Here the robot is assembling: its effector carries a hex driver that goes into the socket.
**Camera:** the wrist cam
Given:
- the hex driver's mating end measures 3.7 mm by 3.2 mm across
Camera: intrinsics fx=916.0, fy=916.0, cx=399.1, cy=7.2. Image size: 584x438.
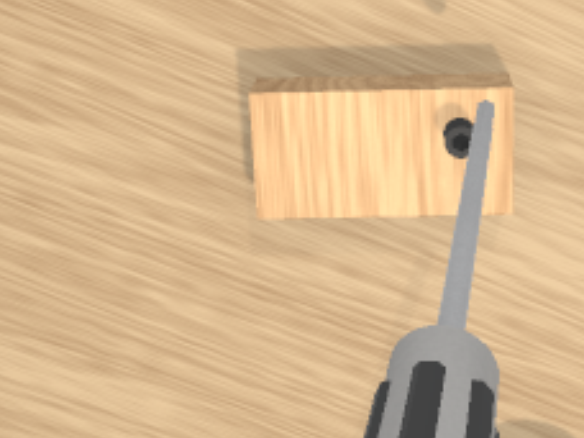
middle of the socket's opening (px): (461, 142)
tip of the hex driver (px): (486, 107)
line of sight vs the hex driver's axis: 25.0 degrees
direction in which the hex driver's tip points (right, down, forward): [0.16, -0.32, 0.94]
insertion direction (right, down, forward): [0.01, -0.23, 0.97]
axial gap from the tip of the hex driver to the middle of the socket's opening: 7.1 mm
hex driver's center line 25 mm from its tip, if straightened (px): (498, 156)
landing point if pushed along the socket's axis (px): (483, 95)

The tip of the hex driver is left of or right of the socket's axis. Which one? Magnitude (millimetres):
right, 6.3 mm

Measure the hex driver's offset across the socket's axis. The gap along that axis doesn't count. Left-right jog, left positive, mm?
6.3 mm

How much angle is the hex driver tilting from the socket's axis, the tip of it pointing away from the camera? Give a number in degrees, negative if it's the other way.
-3.9

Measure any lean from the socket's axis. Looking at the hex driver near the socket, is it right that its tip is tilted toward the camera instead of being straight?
Yes

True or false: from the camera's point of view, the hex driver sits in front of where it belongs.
True

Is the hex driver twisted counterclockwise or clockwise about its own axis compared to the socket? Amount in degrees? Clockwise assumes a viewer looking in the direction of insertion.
Hard to tell from this view: probably between 29.0 degrees clockwise and 7.0 degrees counterclockwise. I'd look again from closer, or from another side.
